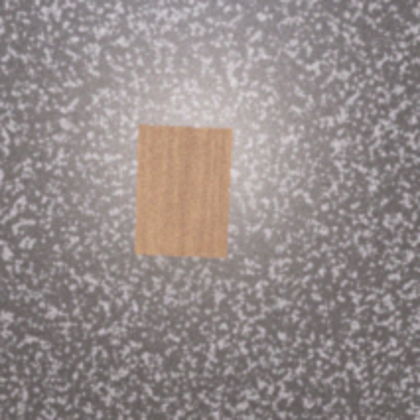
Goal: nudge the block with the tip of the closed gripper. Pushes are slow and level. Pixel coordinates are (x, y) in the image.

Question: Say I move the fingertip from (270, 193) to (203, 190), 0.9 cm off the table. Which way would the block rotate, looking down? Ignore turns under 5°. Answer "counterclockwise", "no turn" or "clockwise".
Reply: no turn
